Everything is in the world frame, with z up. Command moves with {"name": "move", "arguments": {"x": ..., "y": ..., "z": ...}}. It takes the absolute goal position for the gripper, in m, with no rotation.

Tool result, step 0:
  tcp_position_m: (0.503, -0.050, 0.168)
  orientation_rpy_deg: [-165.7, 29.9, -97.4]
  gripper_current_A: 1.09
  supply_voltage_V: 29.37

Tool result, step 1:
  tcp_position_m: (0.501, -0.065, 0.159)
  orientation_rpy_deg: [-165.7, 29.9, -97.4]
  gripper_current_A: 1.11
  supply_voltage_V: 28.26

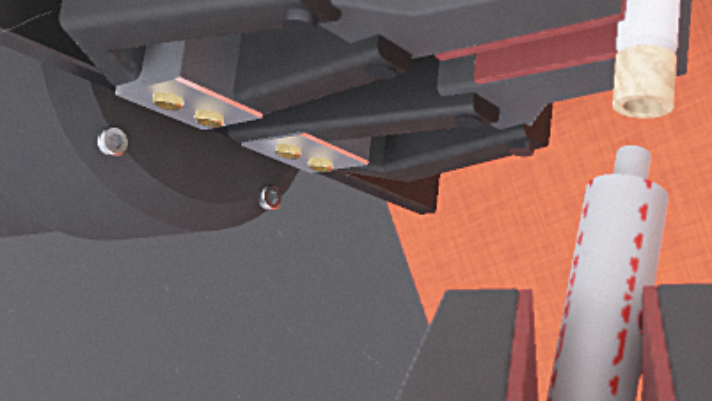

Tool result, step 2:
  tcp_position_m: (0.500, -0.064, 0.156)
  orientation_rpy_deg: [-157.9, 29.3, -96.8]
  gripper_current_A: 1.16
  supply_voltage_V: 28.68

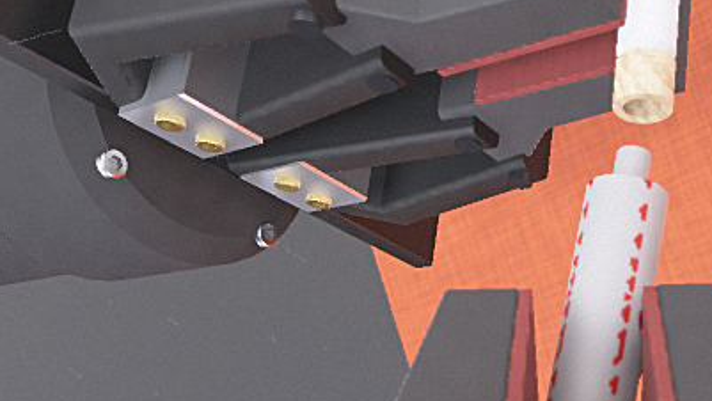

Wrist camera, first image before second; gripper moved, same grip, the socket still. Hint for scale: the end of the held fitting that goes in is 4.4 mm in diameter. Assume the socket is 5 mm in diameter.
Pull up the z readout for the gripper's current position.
0.156
